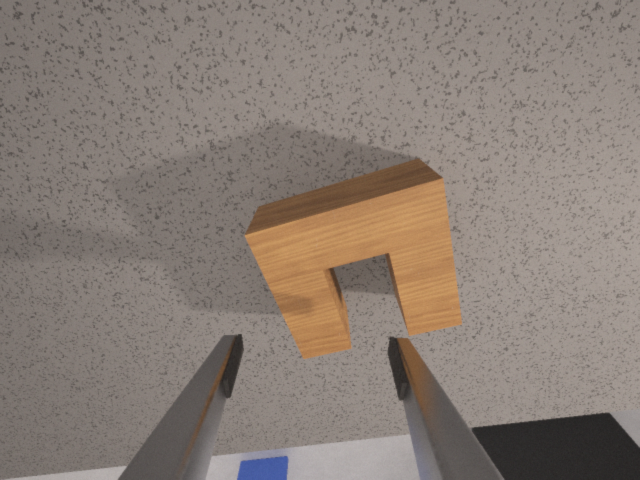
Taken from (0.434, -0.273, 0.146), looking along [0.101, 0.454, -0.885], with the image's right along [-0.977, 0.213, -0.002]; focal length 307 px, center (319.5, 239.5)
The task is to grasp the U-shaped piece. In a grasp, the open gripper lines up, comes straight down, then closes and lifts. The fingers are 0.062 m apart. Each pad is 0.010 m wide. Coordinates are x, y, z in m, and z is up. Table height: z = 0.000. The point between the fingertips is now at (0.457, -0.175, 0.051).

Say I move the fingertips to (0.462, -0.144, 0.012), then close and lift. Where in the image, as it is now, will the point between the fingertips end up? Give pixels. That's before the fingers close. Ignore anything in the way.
(321, 331)

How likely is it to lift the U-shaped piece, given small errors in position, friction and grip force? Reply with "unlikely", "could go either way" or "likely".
unlikely
